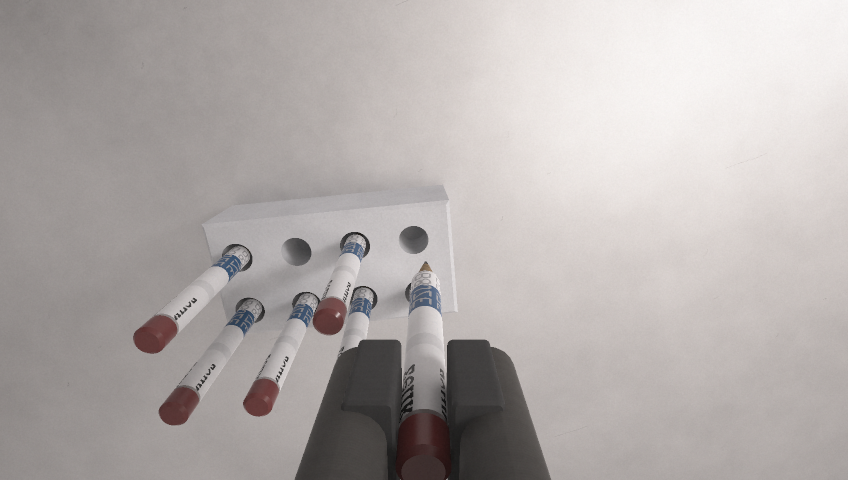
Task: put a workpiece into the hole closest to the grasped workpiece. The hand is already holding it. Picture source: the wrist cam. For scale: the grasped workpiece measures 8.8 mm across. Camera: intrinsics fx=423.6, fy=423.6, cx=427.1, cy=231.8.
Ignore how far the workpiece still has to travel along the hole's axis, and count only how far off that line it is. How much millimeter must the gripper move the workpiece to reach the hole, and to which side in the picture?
4 mm to the left
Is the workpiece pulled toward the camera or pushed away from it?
pulled
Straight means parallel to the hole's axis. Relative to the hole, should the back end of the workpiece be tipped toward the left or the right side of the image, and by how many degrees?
Toward the right side, 2.6 degrees
